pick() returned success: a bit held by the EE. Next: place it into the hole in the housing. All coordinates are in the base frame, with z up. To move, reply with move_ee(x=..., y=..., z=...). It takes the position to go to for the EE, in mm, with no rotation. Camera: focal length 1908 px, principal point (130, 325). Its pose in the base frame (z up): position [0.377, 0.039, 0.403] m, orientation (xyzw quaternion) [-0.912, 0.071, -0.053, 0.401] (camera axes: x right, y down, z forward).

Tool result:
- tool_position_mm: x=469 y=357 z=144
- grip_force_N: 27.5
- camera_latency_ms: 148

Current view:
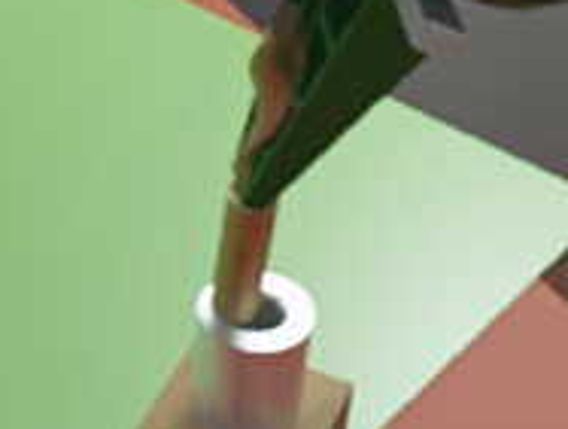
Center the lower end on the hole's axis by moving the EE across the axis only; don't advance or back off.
move_ee(x=474, y=356, z=144)
